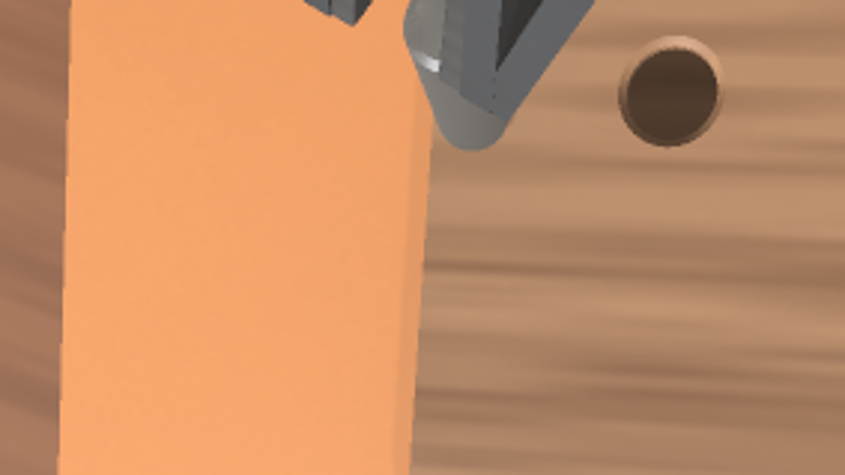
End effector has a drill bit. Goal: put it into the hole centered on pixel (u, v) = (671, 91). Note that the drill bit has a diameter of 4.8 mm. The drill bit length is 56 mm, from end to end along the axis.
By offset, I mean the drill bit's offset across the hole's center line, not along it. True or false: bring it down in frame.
False
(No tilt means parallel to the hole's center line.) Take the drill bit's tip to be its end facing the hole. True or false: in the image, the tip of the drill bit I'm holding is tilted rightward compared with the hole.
False
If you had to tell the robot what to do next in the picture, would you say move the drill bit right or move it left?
I'd say move it right.
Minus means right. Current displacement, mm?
12.8 mm
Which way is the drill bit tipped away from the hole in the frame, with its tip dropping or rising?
dropping
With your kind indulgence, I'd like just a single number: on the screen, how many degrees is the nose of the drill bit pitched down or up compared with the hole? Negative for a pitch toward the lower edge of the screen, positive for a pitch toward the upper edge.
-2°
